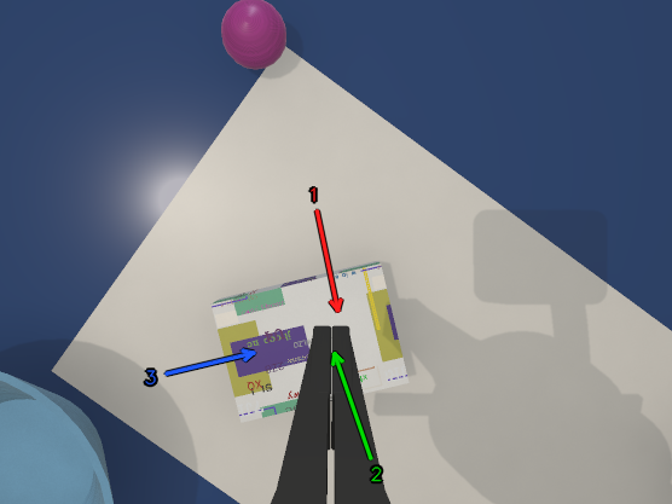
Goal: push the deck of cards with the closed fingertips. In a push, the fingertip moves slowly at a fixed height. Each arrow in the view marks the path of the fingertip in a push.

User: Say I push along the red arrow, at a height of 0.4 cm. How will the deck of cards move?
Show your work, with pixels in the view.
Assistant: The push goes from [317, 211] to [337, 310].
In the view, it goes mostly down.
The center of mass is at [311, 339].
The push's line passes right of the center of mass.
Pushing down, right of the center of mass, turns it clockwise.
Answer: It slides, and turns clockwise by about 25° (seen from above).
